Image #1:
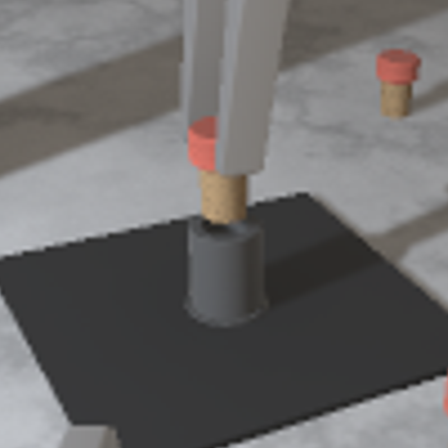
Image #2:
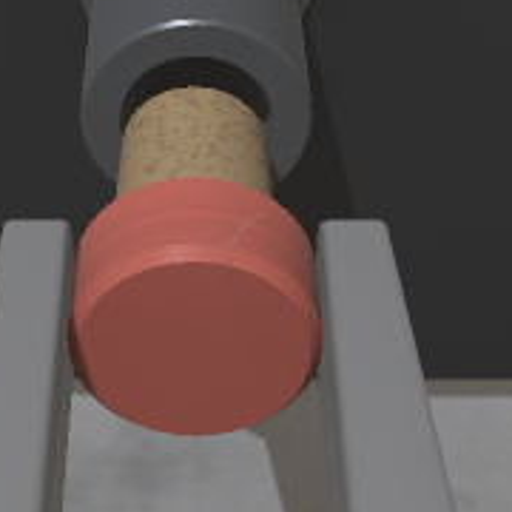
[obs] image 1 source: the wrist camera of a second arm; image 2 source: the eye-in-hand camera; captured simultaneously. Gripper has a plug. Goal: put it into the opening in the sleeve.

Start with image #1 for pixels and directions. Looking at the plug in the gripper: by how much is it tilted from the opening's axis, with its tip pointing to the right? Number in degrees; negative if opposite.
0
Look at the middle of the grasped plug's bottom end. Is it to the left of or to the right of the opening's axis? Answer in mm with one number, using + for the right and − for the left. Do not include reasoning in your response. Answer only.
0.2
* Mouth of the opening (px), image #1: x=224, y=224
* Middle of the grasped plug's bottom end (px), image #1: x=225, y=212
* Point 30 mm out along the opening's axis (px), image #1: x=222, y=140
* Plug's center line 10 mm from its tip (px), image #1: x=224, y=185
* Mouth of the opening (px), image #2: x=195, y=121
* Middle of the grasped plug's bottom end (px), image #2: x=194, y=147
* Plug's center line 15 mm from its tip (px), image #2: x=194, y=241
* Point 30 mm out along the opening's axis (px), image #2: x=196, y=317
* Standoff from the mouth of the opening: 4.5 mm
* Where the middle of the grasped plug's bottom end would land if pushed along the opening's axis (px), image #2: x=194, y=122
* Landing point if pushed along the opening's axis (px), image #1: x=225, y=224
